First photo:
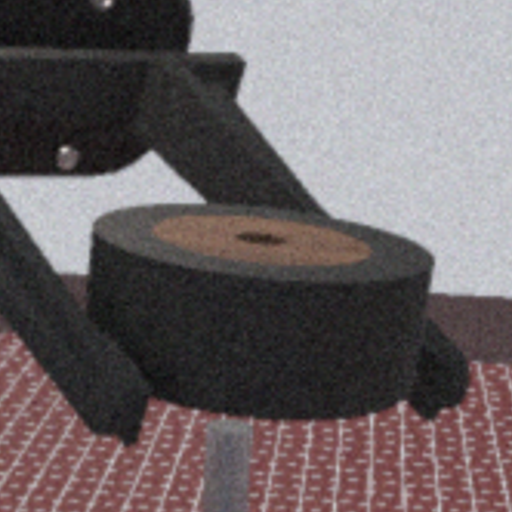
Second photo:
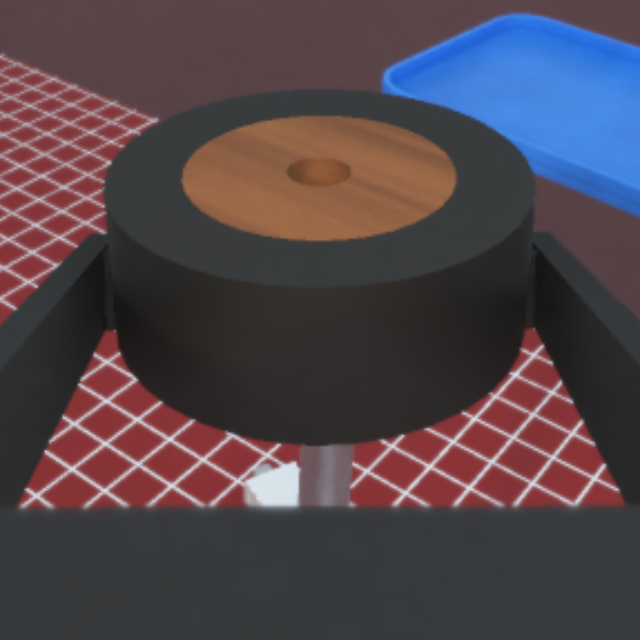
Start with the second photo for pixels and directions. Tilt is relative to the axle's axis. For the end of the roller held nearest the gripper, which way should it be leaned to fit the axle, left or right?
right
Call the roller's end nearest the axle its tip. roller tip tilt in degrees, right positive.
3
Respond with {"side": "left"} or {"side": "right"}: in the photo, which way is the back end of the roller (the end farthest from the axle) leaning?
{"side": "left"}
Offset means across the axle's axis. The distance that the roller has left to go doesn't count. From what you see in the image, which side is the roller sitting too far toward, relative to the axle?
The left
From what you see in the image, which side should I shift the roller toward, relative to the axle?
The right
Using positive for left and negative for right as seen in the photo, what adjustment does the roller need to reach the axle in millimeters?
-2 mm
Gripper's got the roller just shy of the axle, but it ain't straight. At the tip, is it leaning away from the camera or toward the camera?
Toward
